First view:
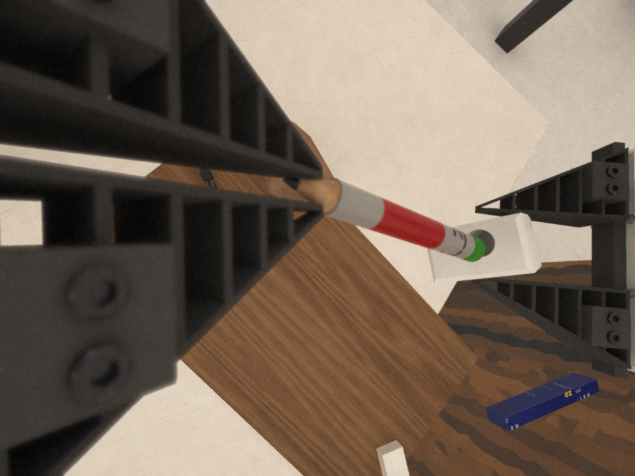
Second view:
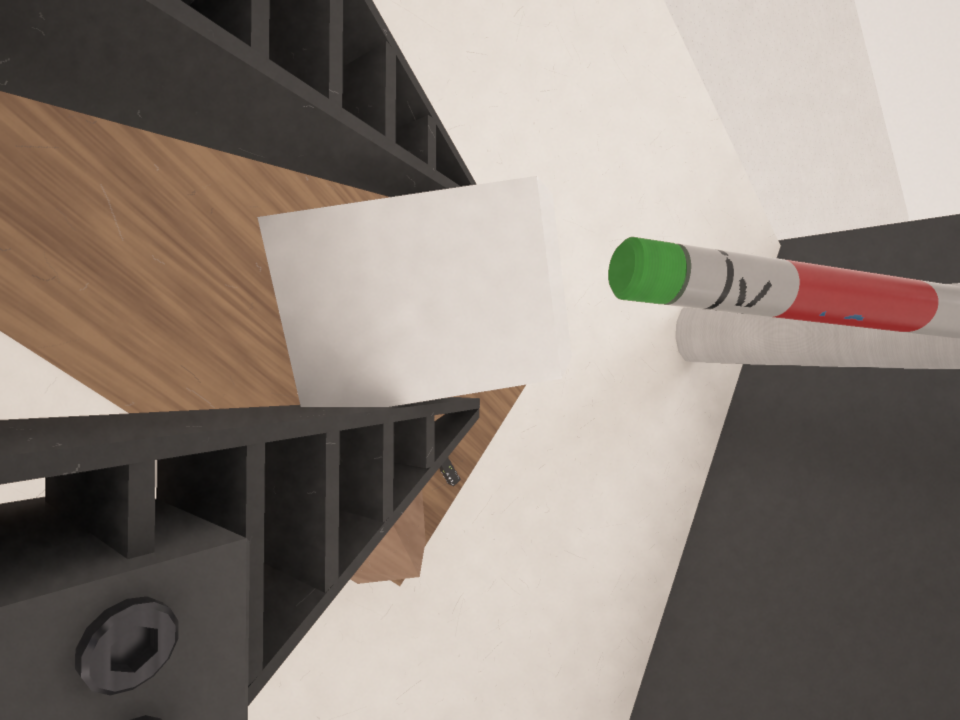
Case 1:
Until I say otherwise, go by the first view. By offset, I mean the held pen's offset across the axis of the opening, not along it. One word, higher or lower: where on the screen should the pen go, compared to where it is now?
higher
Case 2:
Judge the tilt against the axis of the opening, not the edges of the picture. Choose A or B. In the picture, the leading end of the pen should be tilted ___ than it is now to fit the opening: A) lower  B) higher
B
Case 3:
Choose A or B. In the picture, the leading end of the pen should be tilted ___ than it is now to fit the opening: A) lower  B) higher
B
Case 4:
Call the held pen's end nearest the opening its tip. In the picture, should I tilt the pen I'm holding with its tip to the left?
Yes
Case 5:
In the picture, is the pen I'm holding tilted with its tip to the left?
No
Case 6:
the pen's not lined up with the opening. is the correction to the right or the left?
to the left
